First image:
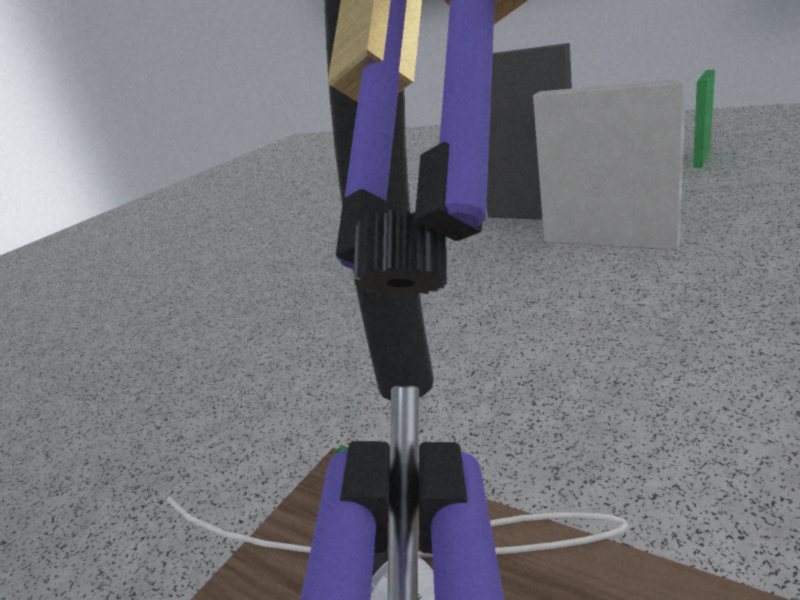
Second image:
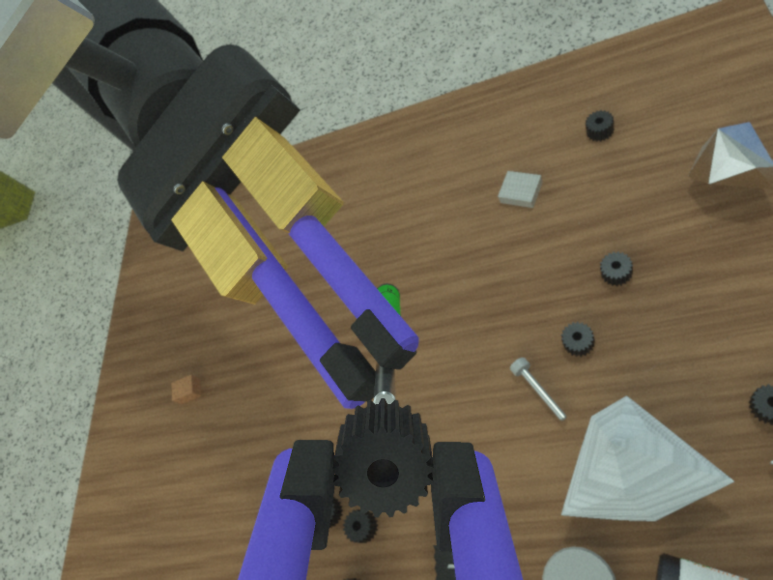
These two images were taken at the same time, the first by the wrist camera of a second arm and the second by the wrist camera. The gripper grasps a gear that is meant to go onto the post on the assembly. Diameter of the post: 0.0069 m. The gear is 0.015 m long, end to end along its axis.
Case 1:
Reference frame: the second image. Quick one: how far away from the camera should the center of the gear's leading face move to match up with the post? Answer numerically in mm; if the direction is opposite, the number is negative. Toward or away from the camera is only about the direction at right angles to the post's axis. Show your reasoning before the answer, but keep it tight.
The second image: leading end at (383, 440), post at (384, 402)
The first image: leading end at (400, 283), post at (405, 387)
Let g be the gap along the axis, d the offset away from the second image's camera, and s the offset to the right in the second image
s ≈ 0.0 mm
In the second image it looks 9.9 mm out along the axis: 0.44 g + 0.9 d = 9.9
In the first image it looks 26.8 mm out along the axis: 0.99 g - 0.09 d - 0.1 s = 26.8
Solving: g = 26.9 mm, d = -2.1 mm
Answer: +2.1
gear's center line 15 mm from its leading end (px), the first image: (401, 229)
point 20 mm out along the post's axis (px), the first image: (406, 310)
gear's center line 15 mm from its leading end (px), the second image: (383, 472)
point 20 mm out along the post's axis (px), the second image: (383, 434)
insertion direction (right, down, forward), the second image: [0.00, -0.25, 0.97]
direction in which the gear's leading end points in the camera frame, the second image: [0.00, -0.25, 0.97]
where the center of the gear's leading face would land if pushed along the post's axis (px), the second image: (384, 396)
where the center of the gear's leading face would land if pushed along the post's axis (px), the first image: (398, 386)
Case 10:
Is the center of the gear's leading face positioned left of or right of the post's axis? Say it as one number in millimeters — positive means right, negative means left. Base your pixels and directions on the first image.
-1.6
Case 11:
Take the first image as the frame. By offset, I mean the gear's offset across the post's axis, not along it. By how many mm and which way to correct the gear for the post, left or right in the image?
1.6 mm right
